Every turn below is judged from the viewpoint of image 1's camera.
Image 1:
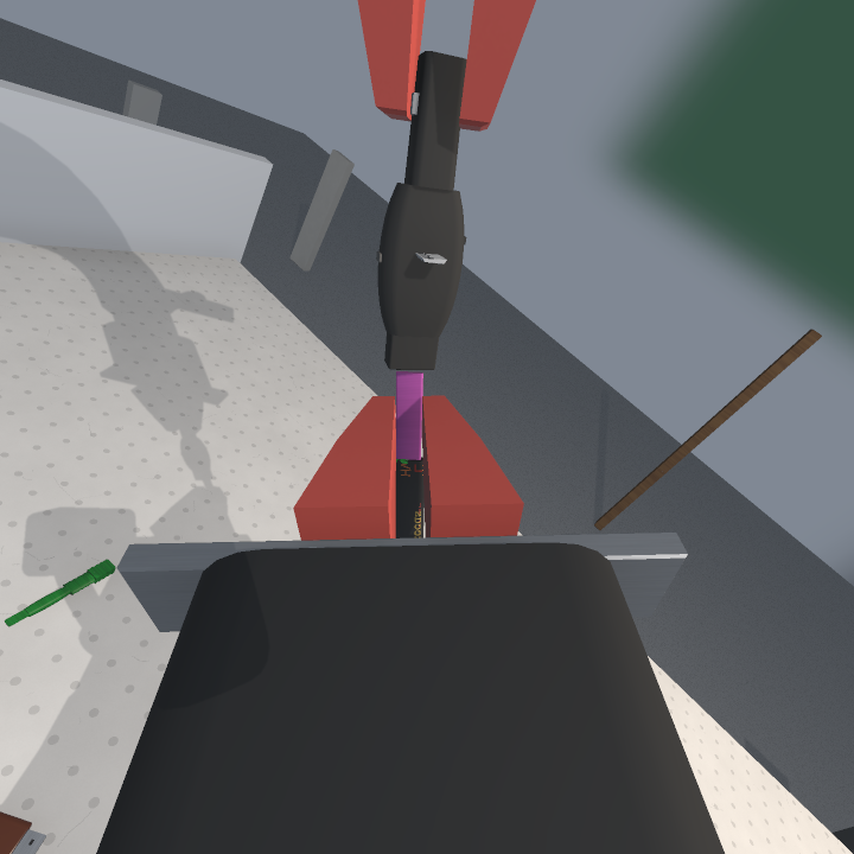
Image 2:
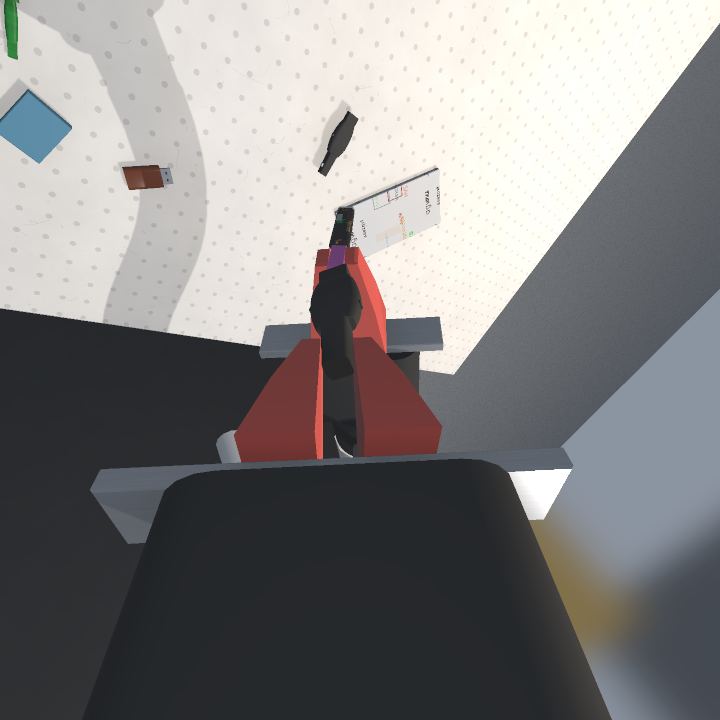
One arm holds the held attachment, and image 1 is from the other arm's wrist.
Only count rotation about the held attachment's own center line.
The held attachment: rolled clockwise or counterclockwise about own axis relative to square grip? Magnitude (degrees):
counterclockwise, 19.2°
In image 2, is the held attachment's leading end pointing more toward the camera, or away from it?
away
